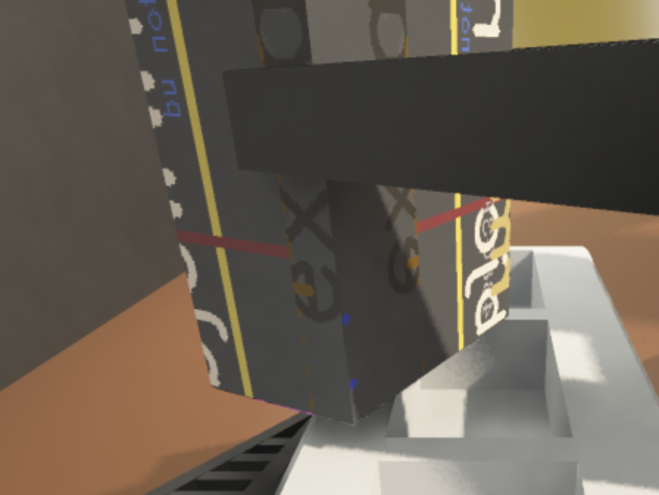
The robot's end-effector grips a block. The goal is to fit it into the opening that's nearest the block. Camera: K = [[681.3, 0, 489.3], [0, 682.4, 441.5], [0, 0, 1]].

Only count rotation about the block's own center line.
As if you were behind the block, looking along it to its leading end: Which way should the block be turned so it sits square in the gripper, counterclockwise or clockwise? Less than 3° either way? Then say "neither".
counterclockwise

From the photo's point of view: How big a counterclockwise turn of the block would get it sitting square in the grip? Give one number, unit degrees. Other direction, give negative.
+27.0
